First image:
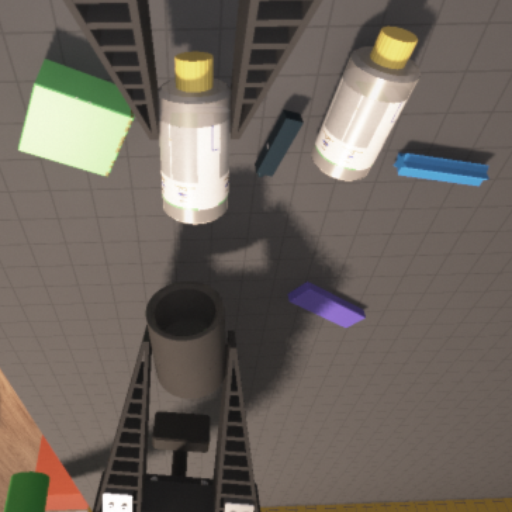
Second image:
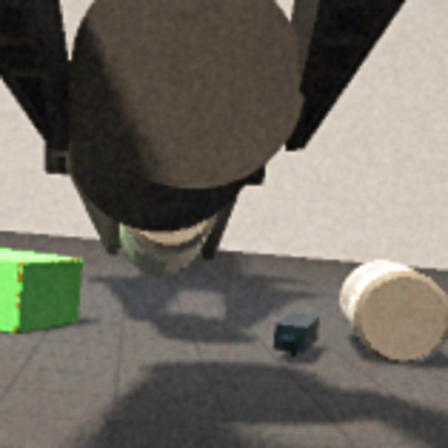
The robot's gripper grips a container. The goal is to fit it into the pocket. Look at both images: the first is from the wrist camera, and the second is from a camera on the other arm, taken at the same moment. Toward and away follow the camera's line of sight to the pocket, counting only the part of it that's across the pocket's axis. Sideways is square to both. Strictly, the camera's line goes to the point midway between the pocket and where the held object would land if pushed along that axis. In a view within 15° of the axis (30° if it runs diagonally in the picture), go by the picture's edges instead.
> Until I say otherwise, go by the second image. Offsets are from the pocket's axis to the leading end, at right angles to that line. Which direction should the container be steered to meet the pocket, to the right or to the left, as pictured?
It should be steered to the left.
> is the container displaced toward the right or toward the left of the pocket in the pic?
toward the right
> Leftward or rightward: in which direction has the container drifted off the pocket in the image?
Rightward
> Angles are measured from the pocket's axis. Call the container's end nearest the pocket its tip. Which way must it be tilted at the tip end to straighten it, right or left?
right
